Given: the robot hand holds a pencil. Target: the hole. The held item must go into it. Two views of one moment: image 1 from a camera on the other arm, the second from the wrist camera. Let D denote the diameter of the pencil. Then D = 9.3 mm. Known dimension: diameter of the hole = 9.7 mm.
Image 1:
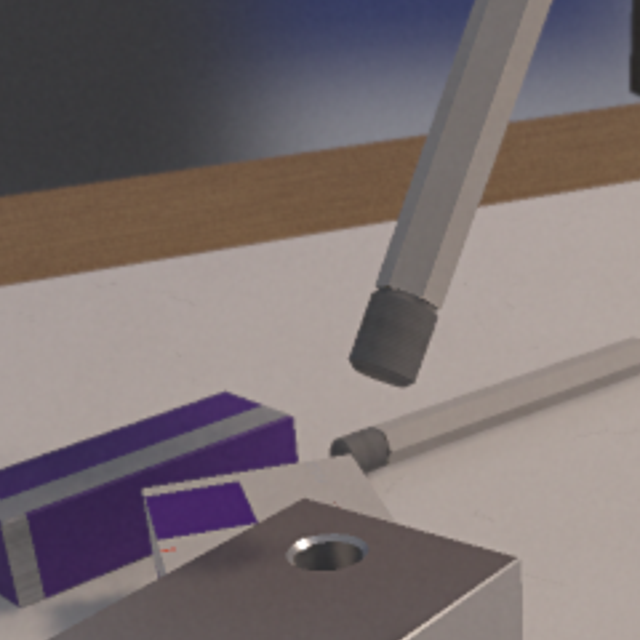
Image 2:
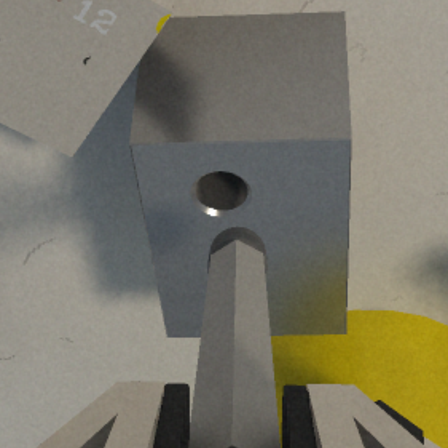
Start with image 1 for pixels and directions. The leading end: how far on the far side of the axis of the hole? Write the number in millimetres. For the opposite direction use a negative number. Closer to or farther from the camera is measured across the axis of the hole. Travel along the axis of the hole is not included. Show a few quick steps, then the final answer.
Image 1: leading end at (379, 378), hole at (327, 552)
Image 2: leading end at (237, 253), hole at (221, 194)
Let g be the gap along the axis, d the offset away from image 1's camera, and s the offset to the right in image 1
s ≈ 8.8 mm
In image 1 it looks 21.9 mm out along the axis: 0.9 g + 0.44 d - 0.01 s = 21.9
In image 2 it looks 9.4 mm out along the axis: 0.69 g - 0.48 d - 0.53 s = 9.4
Solving: g = 22.8 mm, d = 3.4 mm
Final answer: 3.4
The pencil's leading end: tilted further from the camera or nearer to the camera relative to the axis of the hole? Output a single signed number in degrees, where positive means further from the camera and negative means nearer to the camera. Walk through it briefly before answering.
If it were straight, the pencil would be seen about 71° from end-on
It's seen about 96° from end-on
Its back end leans 96 - 71 = 25° further from the camera, so its leading end points nearer to the camera
Final answer: -25
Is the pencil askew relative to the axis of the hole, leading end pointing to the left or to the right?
left
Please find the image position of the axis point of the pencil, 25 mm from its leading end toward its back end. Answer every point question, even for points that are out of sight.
(444, 193)
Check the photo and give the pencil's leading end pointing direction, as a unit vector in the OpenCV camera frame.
[-0.34, 0.94, 0.09]
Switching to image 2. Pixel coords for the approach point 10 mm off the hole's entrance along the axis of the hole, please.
(219, 234)
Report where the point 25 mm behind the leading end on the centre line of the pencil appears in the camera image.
(237, 292)
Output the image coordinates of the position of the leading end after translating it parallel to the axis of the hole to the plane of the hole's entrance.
(241, 158)
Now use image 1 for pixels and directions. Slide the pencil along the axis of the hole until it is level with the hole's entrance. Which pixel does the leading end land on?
(390, 535)
